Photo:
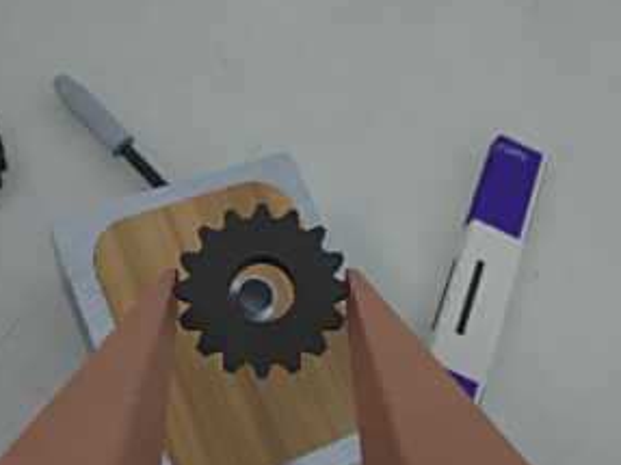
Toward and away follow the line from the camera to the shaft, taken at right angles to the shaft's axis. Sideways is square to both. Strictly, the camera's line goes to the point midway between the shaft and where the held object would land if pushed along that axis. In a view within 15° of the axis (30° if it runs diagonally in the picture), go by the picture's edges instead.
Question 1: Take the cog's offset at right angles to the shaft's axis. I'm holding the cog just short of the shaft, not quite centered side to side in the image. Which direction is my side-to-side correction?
Leftward.

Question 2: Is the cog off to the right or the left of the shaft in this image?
The right

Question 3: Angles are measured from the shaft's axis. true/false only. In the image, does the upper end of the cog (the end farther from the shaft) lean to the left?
true

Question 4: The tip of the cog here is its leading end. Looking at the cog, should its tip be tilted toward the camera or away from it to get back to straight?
toward

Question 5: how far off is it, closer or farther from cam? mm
closer, 1.8 mm

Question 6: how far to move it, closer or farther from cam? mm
farther, 1.8 mm
